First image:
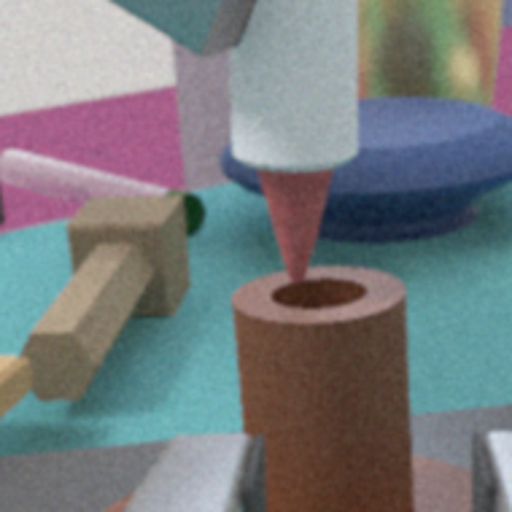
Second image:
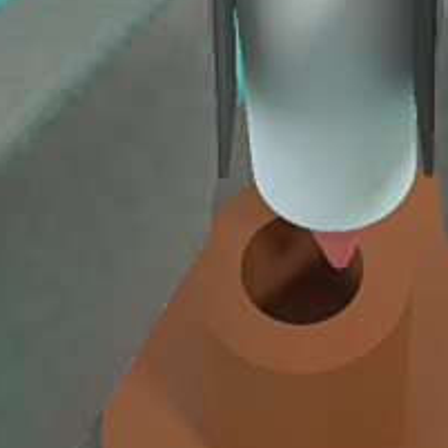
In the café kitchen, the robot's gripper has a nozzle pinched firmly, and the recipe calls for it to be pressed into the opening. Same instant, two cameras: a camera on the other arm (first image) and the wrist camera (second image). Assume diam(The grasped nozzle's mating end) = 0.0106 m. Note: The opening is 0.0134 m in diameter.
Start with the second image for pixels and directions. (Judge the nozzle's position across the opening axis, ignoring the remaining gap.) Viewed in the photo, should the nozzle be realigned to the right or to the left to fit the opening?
Left

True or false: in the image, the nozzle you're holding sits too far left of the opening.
False

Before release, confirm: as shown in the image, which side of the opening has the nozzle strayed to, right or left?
Right

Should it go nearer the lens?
No

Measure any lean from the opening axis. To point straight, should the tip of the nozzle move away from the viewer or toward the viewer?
away
